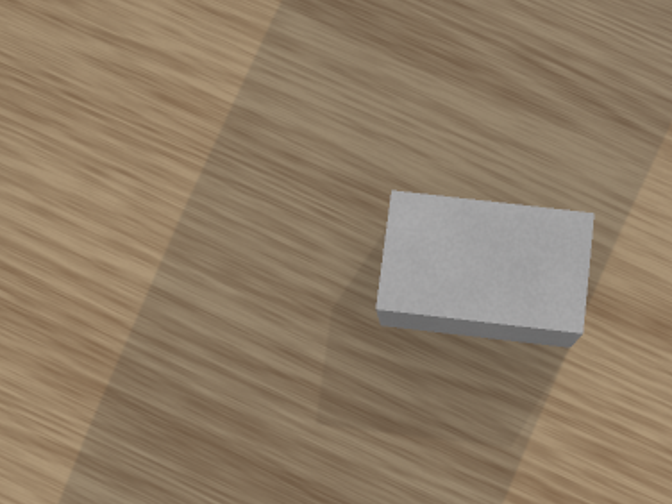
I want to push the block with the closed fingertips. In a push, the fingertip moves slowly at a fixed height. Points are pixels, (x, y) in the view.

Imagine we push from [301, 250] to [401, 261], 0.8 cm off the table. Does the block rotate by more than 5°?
No
